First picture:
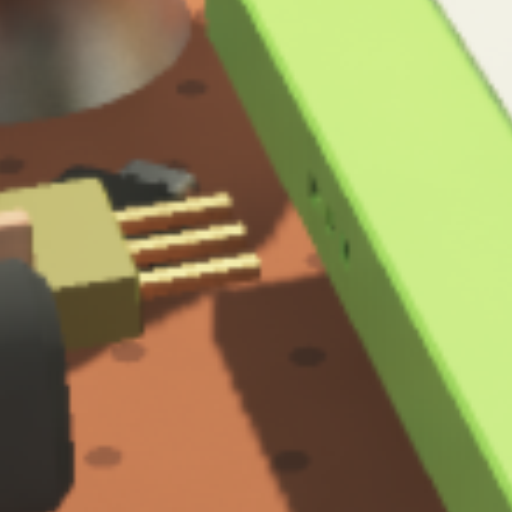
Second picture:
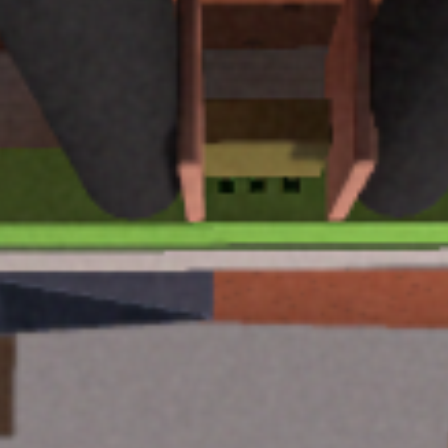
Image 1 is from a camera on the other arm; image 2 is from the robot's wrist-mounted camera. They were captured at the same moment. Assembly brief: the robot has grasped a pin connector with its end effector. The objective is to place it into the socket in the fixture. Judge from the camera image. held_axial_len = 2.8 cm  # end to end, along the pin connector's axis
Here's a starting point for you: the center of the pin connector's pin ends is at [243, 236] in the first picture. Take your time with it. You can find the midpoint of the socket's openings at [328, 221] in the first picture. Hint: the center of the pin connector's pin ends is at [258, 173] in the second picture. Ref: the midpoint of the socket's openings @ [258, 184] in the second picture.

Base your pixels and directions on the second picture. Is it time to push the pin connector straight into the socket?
Yes. It's lined up and straight, so guide it straight in.

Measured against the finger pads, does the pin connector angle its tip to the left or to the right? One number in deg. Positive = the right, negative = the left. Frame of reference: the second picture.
0
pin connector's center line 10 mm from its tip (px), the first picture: [127, 255]
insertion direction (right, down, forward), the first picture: [0.95, -0.16, 0.26]
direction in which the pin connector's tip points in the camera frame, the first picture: [0.95, -0.16, 0.26]
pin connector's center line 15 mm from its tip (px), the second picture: [263, 148]
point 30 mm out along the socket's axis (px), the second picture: [266, 133]
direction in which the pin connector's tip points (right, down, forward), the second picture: [0.00, 0.10, 1.00]
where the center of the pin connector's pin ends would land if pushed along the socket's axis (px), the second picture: [257, 184]
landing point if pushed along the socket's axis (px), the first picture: [329, 222]
